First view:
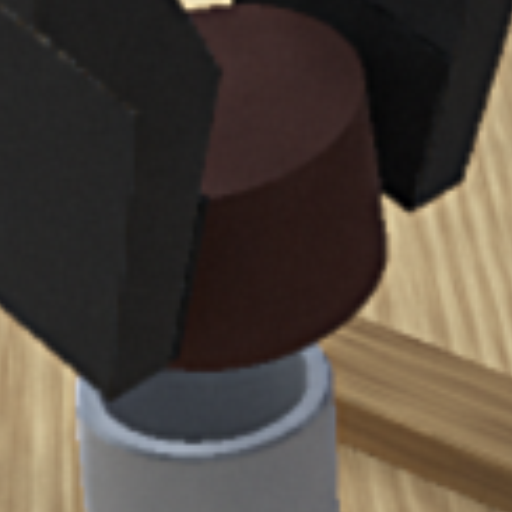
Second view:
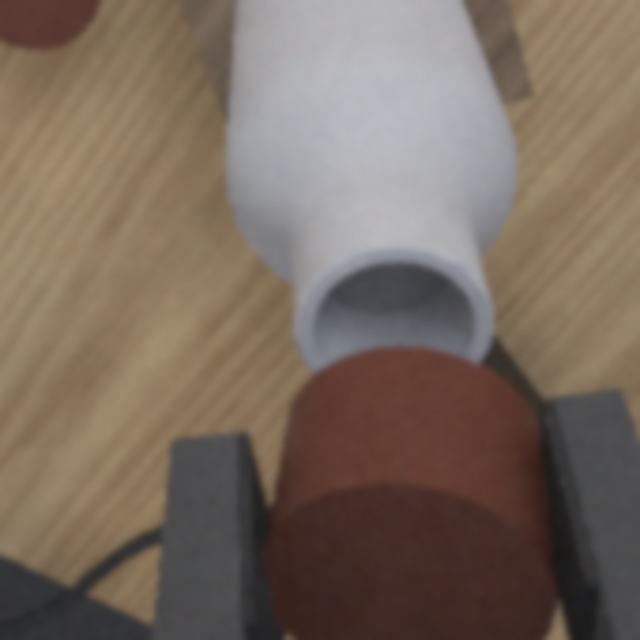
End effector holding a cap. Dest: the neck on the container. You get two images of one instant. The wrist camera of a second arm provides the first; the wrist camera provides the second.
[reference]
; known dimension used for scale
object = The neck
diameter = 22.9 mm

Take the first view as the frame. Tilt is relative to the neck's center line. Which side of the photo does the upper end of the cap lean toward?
The left.

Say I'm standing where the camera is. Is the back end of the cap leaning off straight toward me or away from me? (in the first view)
Toward

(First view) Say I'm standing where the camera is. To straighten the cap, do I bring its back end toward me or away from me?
Away

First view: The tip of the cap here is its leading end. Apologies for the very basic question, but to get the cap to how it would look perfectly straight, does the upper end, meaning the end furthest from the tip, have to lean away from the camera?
Yes

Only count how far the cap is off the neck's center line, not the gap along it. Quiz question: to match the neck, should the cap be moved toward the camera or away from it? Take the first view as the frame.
Away from it

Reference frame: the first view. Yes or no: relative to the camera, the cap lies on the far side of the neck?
No

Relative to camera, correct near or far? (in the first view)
Far

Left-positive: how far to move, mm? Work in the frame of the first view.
3.0 mm

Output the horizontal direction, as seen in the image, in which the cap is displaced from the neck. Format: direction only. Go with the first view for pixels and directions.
right

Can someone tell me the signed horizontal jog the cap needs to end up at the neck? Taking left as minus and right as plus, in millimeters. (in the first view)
-3.0 mm
